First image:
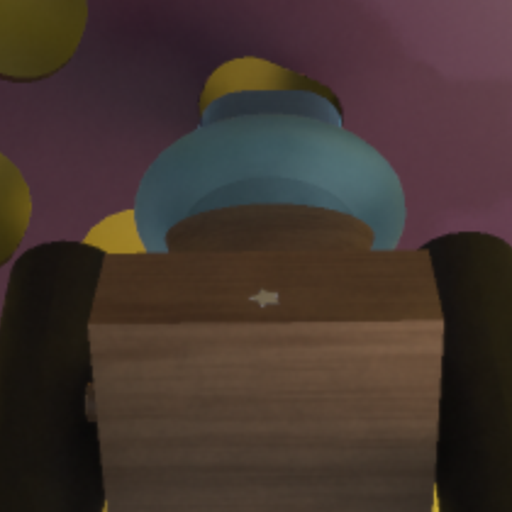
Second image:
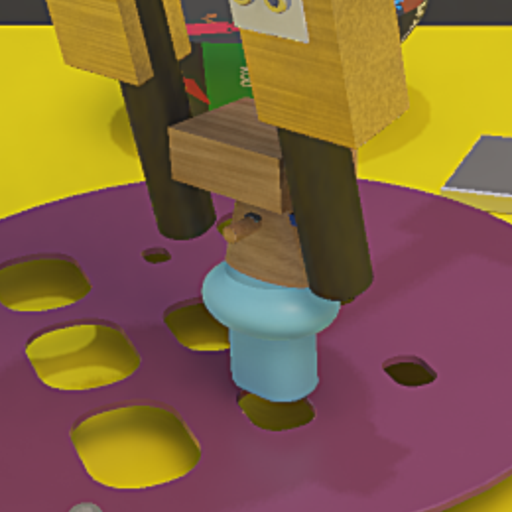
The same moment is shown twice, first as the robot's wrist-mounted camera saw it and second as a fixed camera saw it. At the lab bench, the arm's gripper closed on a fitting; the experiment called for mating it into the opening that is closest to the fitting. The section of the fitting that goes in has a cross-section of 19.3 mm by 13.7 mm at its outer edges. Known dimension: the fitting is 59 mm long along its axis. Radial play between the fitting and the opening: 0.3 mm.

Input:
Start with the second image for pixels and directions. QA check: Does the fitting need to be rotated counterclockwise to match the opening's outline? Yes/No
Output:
No
